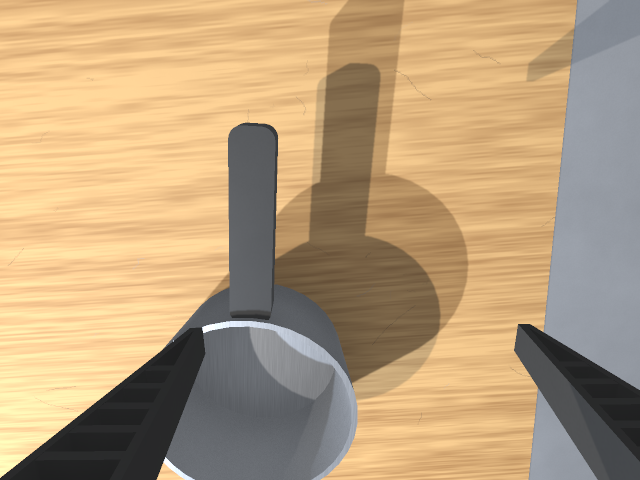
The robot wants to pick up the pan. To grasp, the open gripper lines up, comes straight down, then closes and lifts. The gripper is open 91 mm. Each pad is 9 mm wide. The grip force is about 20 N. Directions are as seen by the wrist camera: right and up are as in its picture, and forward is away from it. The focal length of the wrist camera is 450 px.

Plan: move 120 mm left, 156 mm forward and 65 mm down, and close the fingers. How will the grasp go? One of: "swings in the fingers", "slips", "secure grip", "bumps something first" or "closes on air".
secure grip
